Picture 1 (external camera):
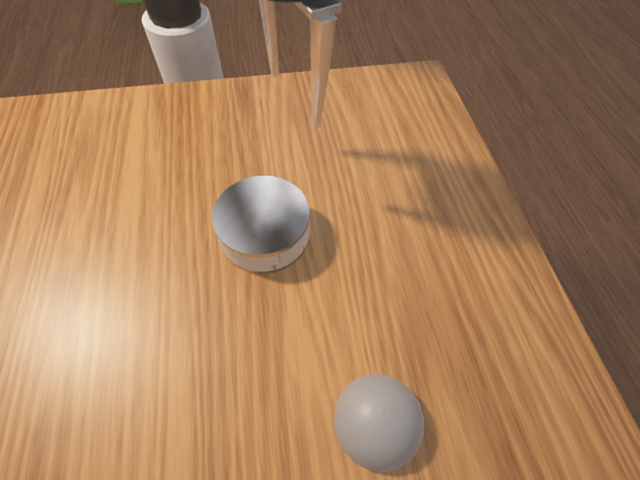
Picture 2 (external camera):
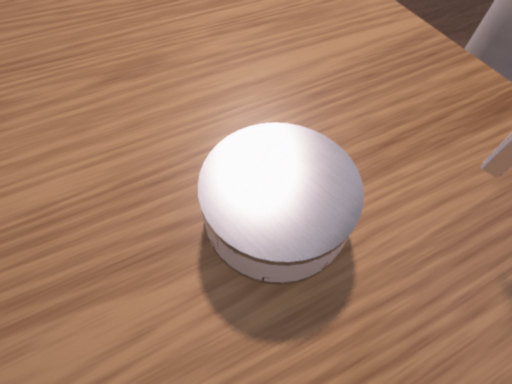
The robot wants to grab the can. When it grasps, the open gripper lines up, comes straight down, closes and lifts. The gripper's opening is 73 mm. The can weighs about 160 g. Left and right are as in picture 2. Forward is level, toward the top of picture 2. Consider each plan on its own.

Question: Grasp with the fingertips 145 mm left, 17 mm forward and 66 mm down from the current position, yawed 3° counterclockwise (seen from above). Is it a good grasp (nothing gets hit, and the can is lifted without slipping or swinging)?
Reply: No.

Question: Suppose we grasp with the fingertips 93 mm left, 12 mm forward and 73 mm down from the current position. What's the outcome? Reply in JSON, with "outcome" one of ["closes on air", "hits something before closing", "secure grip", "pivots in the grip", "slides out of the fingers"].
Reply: {"outcome": "hits something before closing"}
